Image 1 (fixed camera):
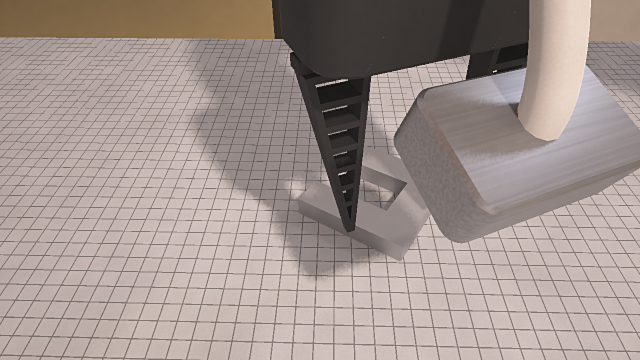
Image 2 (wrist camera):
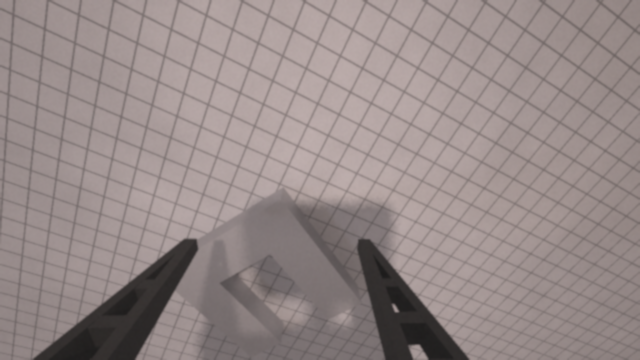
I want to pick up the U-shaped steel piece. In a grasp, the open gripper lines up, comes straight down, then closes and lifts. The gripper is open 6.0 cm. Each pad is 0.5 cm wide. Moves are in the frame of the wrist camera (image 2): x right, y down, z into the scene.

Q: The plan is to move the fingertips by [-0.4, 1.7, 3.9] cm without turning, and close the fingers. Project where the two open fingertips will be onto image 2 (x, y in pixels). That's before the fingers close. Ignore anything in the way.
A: [226, 258] and [340, 257]

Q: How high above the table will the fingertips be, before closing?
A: 0.9 cm

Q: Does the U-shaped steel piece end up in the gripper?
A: No
